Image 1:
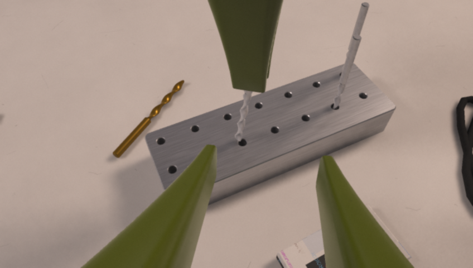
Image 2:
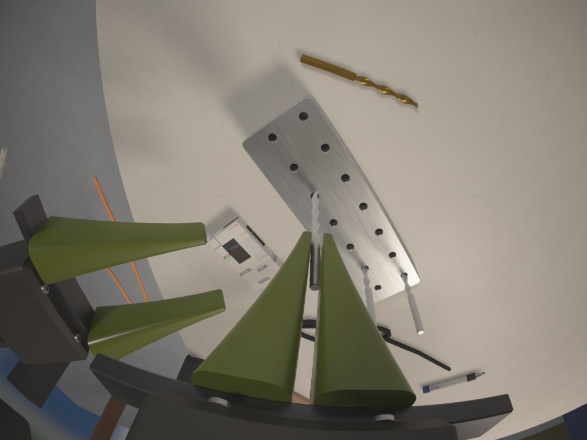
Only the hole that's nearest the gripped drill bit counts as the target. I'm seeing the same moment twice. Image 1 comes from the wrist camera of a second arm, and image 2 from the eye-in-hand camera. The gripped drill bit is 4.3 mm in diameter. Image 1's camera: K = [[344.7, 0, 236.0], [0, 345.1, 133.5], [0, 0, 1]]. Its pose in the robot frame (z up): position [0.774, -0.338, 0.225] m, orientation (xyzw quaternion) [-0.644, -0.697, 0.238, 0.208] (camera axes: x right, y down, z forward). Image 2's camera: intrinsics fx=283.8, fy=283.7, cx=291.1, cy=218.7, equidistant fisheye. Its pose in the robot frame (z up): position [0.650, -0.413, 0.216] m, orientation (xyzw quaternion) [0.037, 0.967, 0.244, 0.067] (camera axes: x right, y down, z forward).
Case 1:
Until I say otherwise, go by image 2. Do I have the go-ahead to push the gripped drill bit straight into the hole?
Not yet. Swing the gripped drill bit's back end 2.7° to the left and 7.8° toward the viewer, pivoting on its leading end. Move the gripped drill bit 2.7 mm away from the viewer. Then slide it straight in.
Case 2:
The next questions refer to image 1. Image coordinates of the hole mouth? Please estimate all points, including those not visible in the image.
[242, 142]
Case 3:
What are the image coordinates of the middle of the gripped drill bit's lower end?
[237, 138]
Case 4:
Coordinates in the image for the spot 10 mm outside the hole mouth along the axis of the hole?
[242, 131]
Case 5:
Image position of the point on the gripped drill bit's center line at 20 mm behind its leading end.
[242, 115]
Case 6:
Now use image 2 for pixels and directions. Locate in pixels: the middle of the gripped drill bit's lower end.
[315, 193]
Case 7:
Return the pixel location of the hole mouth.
[314, 196]
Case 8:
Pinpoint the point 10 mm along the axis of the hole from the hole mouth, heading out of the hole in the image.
[313, 203]
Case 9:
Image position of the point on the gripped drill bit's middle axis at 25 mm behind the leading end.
[315, 219]
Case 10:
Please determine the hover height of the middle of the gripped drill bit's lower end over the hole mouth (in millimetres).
2.1 mm
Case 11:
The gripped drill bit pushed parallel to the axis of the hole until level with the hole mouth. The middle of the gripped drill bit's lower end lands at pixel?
[315, 192]
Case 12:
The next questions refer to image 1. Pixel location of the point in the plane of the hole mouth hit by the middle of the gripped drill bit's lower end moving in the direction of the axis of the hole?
[237, 140]
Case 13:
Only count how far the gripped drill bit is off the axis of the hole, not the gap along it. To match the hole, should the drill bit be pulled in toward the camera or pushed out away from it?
Pulled in
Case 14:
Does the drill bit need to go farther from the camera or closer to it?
Closer to the camera, by 1.1 mm.
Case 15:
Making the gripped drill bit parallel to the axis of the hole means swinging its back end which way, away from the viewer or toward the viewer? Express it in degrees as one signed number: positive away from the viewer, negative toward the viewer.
-0.7
